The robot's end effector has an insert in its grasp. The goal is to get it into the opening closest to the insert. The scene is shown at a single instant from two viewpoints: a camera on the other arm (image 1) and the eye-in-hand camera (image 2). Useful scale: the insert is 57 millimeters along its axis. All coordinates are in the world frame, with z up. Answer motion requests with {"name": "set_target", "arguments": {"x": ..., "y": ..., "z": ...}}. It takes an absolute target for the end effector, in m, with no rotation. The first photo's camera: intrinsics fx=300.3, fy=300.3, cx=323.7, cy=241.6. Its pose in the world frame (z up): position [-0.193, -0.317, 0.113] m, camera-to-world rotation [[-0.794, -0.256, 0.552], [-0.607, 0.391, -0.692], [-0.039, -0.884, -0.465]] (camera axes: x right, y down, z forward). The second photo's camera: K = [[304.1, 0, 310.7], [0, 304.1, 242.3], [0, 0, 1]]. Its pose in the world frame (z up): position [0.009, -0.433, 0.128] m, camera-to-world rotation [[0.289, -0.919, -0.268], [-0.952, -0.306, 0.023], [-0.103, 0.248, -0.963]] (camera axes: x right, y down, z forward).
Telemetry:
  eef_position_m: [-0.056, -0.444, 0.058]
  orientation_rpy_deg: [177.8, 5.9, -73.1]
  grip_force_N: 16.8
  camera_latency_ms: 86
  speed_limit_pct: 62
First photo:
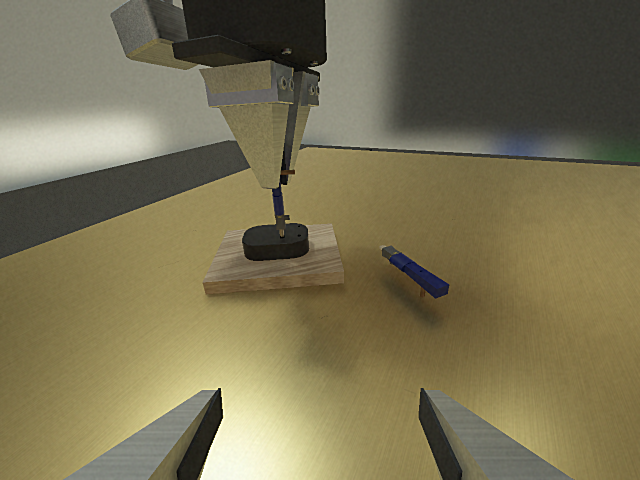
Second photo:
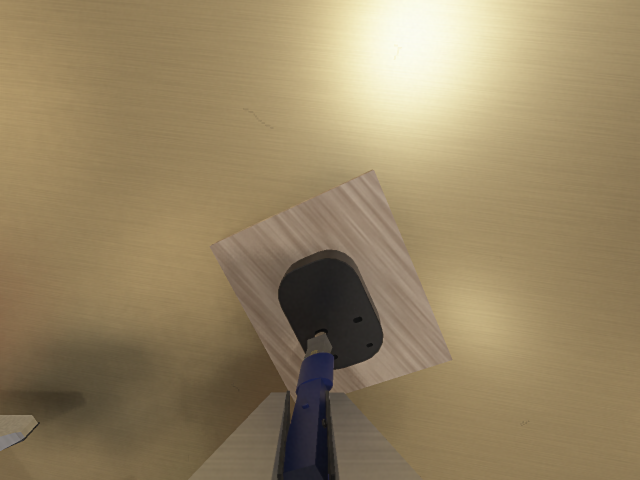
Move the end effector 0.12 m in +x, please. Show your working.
Now at [-0.056, -0.444, 0.058]
Move by [0.120, 0.000, 0.000]
x: -0.056 + 0.120 = 0.064
y: -0.444 + 0.000 = -0.444
z: 0.058 + 0.000 = 0.058
So: {"name": "set_target", "arguments": {"x": 0.064, "y": -0.444, "z": 0.058}}

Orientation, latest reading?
[177.8, 5.9, -73.1]

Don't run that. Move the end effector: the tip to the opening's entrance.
{"name": "set_target", "arguments": {"x": -0.056, "y": -0.444, "z": 0.057}}
